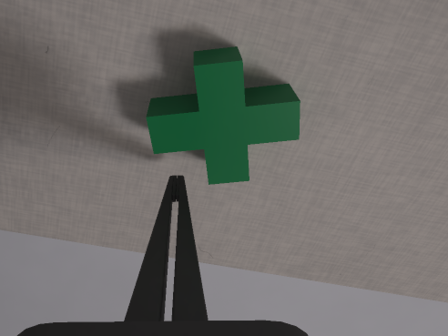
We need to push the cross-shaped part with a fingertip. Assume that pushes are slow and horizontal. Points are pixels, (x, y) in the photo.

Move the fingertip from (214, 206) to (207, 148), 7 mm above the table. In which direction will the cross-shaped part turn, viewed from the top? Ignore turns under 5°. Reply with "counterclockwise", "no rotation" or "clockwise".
clockwise
